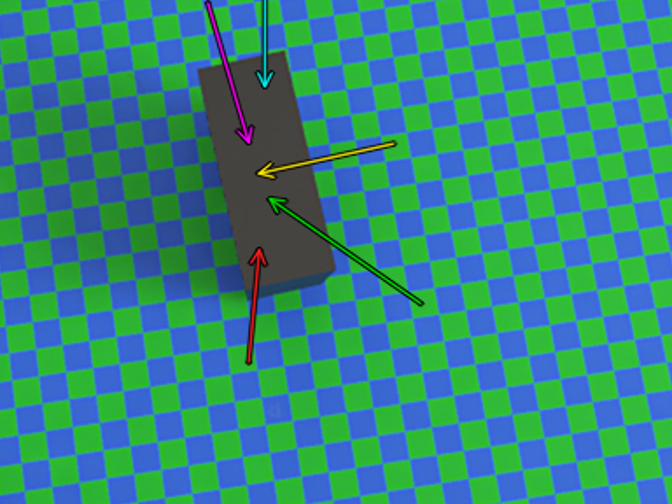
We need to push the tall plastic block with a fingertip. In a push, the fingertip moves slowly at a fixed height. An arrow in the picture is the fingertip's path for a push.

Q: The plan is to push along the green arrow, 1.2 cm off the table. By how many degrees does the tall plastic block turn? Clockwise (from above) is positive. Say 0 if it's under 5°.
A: 25
